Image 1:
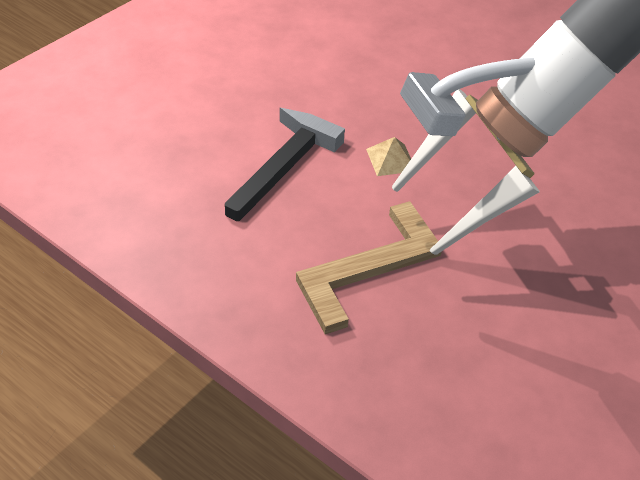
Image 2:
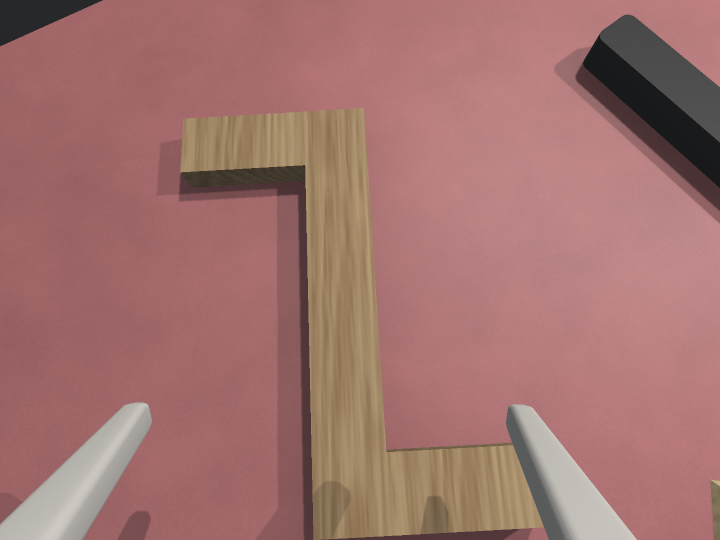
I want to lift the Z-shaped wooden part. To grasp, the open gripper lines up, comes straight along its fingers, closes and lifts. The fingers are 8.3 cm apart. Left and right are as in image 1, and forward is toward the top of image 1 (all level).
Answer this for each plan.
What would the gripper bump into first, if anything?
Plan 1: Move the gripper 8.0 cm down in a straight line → The Z-shaped wooden part
